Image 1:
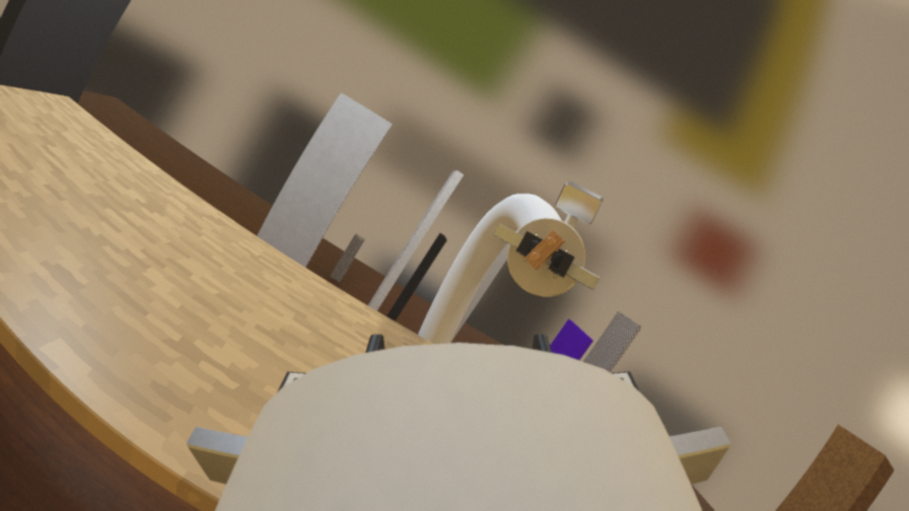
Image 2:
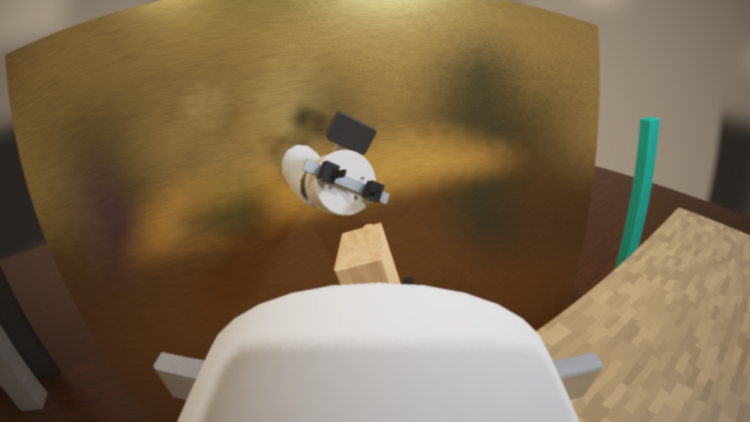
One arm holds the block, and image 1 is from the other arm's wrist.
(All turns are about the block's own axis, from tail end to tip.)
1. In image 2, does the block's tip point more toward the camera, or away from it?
away
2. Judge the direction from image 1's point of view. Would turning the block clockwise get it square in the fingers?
no
